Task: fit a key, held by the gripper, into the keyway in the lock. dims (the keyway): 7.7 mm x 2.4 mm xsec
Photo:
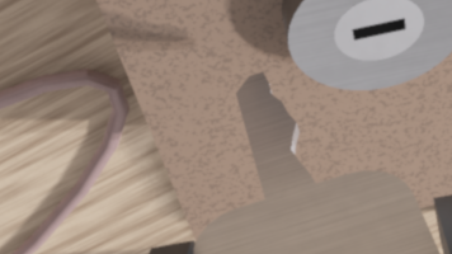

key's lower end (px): (257, 78)
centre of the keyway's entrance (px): (379, 29)
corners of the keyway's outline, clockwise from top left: (352, 29), (404, 17), (405, 29), (353, 40)
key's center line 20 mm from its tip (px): (284, 167)
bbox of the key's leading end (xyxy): [248, 71, 265, 85]
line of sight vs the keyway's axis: 48 deg
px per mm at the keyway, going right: 7.0
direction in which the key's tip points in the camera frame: [-0.21, -0.57, 0.79]
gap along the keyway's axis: 1.4 mm
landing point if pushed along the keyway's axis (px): (256, 71)
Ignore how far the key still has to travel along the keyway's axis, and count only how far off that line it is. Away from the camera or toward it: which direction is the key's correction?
Toward the camera.
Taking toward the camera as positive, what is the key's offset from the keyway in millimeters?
-3.0 mm
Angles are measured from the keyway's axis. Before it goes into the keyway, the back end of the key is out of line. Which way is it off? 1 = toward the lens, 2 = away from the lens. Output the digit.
1
